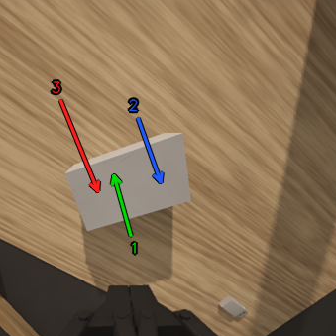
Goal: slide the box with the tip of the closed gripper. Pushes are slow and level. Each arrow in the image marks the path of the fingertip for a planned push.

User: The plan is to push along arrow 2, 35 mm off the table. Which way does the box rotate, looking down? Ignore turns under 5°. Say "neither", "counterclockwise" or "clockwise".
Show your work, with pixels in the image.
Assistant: The push goes from (138, 118) to (160, 181).
In the image, it goes mostly down.
The center of mass is at (126, 180).
The push's line passes right of the center of mass.
Pushing down, right of the center of mass, turns it clockwise.
Answer: clockwise
